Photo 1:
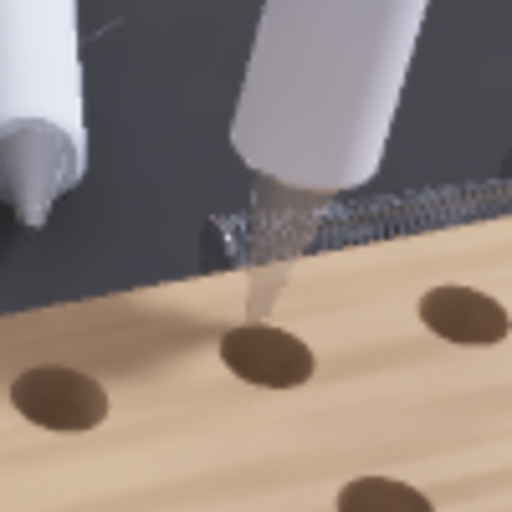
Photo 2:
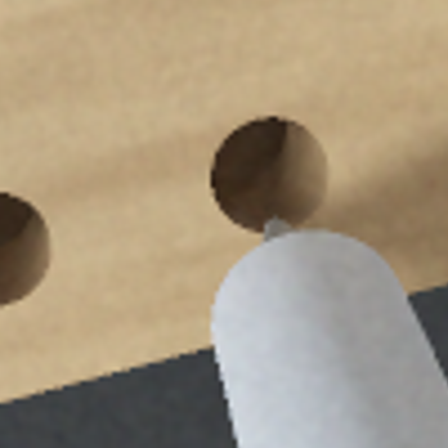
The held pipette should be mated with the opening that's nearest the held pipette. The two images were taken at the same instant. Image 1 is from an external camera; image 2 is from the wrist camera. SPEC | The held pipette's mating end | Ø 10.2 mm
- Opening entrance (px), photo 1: [267, 356]
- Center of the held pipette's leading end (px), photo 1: [254, 320]
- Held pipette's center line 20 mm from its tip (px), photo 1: [300, 160]
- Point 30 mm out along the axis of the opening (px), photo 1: [332, 128]
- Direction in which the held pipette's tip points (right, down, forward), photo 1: [-0.16, 0.73, 0.67]
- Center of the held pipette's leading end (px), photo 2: [275, 228]
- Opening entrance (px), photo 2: [269, 175]
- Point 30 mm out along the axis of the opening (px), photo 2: [340, 263]
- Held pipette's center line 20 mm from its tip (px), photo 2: [306, 315]
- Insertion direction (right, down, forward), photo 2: [-0.05, -0.22, 0.97]
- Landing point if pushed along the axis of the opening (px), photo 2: [273, 225]
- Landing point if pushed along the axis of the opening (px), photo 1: [252, 328]
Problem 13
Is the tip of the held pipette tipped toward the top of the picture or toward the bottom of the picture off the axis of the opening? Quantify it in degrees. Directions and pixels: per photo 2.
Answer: 6° up
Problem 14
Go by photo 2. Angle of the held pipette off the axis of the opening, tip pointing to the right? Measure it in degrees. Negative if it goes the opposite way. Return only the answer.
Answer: 3
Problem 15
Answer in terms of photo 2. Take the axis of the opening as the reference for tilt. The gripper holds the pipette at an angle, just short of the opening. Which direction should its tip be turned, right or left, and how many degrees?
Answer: Left, 3 degrees
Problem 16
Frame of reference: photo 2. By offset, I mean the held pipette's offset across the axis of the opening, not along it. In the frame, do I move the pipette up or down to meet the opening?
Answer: up
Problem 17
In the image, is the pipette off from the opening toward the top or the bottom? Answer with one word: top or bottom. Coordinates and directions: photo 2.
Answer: bottom
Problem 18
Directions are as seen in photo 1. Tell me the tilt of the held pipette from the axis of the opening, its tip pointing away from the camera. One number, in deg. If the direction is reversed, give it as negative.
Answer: -7
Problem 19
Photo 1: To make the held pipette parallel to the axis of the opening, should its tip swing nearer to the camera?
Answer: No
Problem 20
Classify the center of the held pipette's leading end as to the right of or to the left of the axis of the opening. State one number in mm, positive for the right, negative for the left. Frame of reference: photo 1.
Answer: -2
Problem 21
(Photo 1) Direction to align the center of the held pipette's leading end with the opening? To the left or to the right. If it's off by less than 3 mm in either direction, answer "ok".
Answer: ok
